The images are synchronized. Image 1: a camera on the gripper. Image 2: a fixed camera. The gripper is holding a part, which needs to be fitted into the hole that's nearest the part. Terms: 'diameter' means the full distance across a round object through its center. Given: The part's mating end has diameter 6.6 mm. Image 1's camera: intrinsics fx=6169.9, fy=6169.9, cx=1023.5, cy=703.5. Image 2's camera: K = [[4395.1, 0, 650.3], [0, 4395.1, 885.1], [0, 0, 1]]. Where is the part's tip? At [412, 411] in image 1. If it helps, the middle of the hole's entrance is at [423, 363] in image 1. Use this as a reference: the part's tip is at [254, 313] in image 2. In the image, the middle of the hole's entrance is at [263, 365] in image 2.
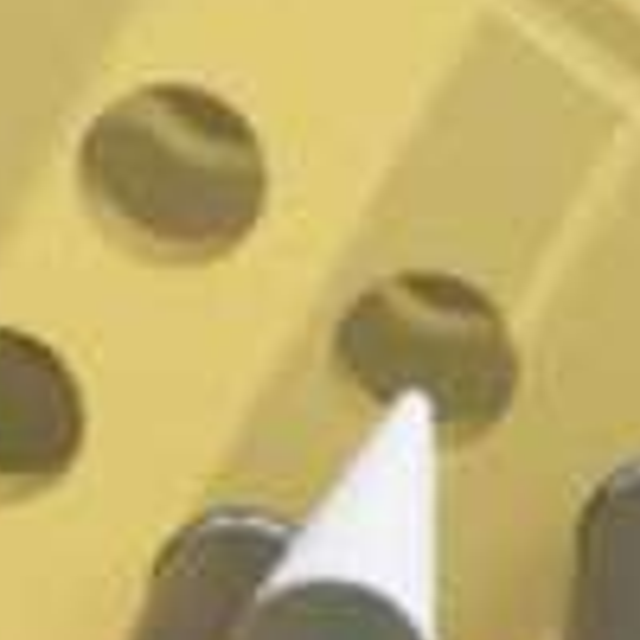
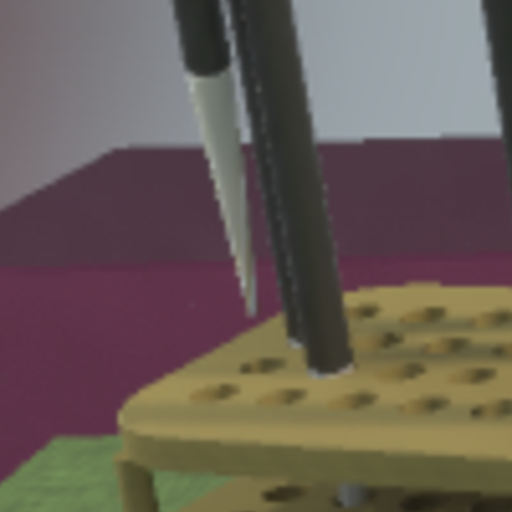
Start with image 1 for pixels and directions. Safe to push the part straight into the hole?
Yes. It's lined up and straight, so guide it straight in.
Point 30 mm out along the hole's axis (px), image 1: [357, 566]
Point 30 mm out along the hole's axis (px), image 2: [226, 162]
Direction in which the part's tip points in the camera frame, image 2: [0.14, 0.90, 0.40]
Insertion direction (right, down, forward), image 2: [0.14, 0.90, 0.40]
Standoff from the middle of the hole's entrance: 7.8 mm
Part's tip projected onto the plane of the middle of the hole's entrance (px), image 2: [263, 365]
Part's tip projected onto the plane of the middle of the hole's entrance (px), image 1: [427, 363]
